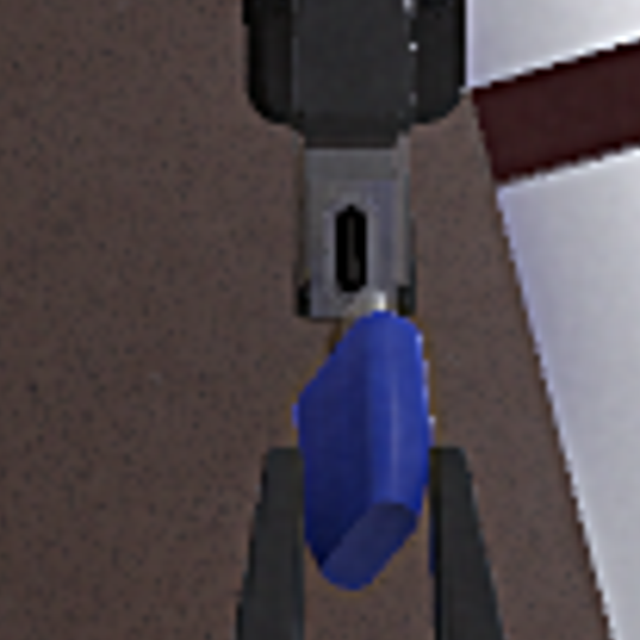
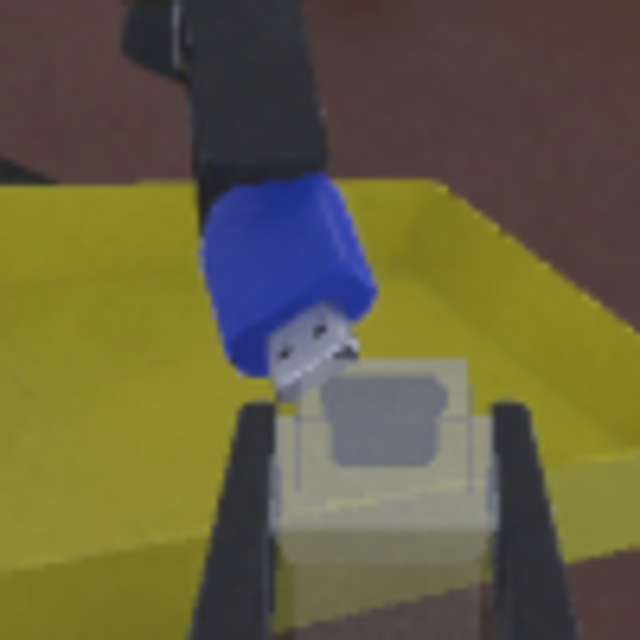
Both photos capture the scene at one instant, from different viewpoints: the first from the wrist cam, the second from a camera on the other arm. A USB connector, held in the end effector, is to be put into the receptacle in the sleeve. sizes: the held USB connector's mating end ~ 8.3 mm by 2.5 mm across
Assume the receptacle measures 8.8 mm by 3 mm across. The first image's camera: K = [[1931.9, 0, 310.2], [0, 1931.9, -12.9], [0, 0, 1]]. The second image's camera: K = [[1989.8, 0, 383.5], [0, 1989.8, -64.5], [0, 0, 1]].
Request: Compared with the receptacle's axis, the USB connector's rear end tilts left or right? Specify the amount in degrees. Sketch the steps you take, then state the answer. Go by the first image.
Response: Tip at (354, 318)
20 mm back along its center line: (364, 472)
If it were straight, that would be at (355, 427)
The difference has a component of 9.2 px right
At about 12.05 px/mm, that's 9.2 / 12.05 = 0.8 mm
Its rear end leans asin(0.8 / 20) = 2° that way, so its tip points left
Answer: 2° right
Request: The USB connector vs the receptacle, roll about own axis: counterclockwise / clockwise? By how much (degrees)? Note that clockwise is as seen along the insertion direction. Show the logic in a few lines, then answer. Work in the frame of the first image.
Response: Across its tip, its midline runs from (342, 313) to (366, 323)
Matched to the receptacle, that would run from (341, 318) to (368, 318)
So it's rolled about 32° clockwise
Answer: 32° clockwise
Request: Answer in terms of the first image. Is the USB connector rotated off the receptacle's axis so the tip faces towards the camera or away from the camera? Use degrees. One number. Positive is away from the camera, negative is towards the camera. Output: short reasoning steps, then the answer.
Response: Tip at (354, 318)
20 mm back along its center line: (364, 472)
If it were straight, that would be at (355, 427)
The difference has a component of 48.7 px away from the camera
At about 10.72 px/mm, that's 48.7 / 10.72 = 4.5 mm
Its rear end leans asin(4.5 / 20) = 13° that way, so its tip points towards the camera
Answer: -13
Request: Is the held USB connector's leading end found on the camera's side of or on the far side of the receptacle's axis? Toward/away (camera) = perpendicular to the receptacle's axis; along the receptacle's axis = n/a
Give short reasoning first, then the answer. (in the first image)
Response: The first image: tip at (354, 318), receptacle at (351, 249)
The second image: tip at (317, 375), receptacle at (384, 397)
Let g be the gap along the axis, d the offset away from the first image's camera, and s the offset to the right in the first image
s ≈ 0.2 mm
In the first image it looks 6.3 mm out along the axis: 0.41 g + 0.91 d = 6.3
In the second image it looks 1.9 mm out along the axis: 0.61 g - 0.01 d + 0.79 s = 1.9
Solving: g = 2.9 mm, d = 5.6 mm
Answer: far side
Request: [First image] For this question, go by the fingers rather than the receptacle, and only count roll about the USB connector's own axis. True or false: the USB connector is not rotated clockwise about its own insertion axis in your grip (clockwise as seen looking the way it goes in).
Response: False
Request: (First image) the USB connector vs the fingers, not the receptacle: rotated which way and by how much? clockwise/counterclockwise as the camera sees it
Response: clockwise, 32°
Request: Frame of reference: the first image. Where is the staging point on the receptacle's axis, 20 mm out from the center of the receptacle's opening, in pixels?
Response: (351, 349)
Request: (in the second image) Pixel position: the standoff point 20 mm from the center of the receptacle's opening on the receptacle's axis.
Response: (384, 263)
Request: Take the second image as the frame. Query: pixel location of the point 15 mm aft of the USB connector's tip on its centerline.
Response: (285, 272)
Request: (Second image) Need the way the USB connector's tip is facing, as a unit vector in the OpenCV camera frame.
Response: [0.23, 0.43, -0.87]
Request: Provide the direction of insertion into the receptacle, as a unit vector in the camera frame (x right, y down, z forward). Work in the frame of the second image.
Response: [0.00, 0.41, -0.91]
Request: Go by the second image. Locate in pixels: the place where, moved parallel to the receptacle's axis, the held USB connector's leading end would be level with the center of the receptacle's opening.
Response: (316, 396)
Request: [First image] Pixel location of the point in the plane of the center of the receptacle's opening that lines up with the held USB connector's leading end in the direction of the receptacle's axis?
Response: (354, 304)
